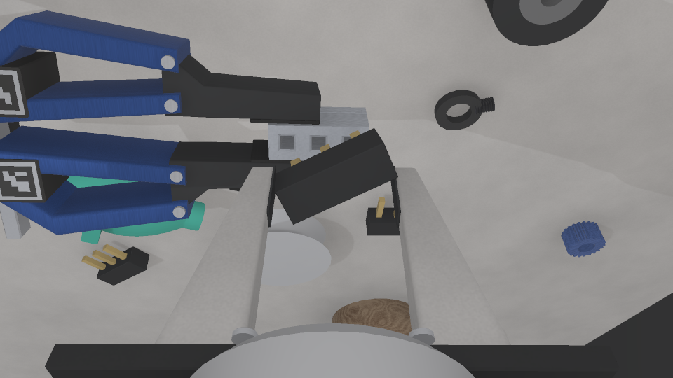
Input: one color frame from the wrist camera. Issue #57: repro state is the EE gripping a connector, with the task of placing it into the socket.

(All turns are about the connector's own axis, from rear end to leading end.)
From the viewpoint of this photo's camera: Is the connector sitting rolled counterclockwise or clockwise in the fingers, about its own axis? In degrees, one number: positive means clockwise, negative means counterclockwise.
-24
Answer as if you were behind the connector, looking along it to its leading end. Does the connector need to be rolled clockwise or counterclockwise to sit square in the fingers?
clockwise
